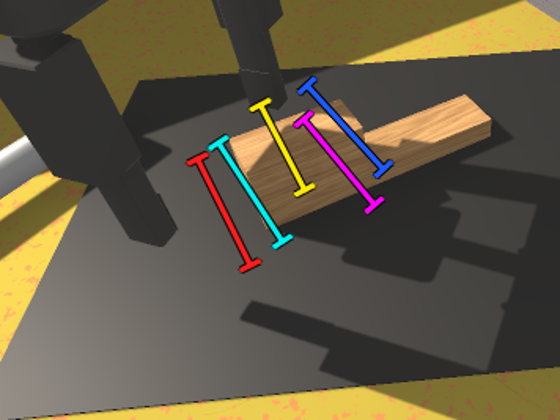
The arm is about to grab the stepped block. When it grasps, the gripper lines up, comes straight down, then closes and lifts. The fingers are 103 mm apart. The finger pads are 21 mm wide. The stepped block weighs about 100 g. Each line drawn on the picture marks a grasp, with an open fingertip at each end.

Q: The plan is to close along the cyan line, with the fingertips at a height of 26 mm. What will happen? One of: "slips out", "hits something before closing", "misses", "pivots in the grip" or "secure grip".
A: secure grip
